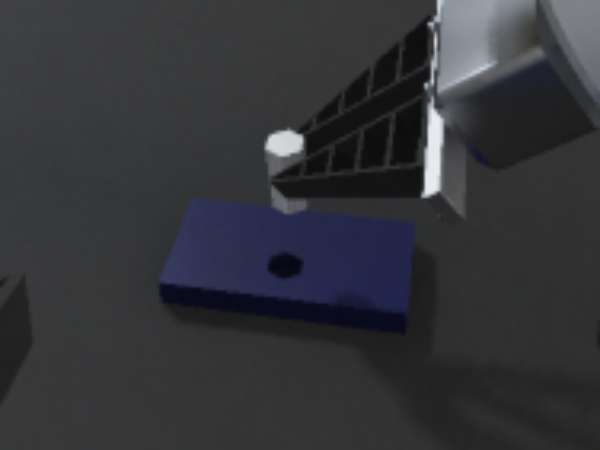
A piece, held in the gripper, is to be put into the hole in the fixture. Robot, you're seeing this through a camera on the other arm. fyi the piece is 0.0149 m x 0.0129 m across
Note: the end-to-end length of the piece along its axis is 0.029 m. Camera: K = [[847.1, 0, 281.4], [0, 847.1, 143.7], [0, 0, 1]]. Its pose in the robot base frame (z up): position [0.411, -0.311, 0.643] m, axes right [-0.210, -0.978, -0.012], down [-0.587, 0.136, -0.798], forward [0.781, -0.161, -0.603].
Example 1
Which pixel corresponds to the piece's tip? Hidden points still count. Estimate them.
(291, 200)

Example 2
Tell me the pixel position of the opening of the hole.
(285, 265)

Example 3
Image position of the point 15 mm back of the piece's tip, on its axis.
(288, 172)

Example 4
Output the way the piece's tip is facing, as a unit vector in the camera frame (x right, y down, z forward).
[0.09, 0.76, 0.65]

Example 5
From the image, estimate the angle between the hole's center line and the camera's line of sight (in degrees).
45 degrees

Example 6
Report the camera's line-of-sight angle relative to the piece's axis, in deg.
46 degrees

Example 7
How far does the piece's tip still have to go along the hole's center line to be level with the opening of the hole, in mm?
30 mm

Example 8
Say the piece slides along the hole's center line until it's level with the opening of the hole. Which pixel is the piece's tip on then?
(291, 256)

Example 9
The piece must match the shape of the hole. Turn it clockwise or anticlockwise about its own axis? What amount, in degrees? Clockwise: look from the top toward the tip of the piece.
Hard to tell from this view: somewhere between 25 degrees clockwise and 4 degrees anticlockwise. A closer look or another angle would help.

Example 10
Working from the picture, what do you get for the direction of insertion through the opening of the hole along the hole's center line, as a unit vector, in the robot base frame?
[0.00, 0.00, -1.00]

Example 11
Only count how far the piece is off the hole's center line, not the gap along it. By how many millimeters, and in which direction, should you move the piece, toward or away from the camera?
5 mm toward the camera

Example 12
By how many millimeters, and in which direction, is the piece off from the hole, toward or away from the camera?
5 mm away from the camera

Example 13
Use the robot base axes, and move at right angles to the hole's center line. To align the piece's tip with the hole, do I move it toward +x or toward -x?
-x

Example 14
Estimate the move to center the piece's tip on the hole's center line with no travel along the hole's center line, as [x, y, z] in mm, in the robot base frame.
[-4.0, 3.5, 0.0]

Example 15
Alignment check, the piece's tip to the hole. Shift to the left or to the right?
left

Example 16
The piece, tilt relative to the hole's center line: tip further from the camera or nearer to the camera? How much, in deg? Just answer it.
further, 4 degrees
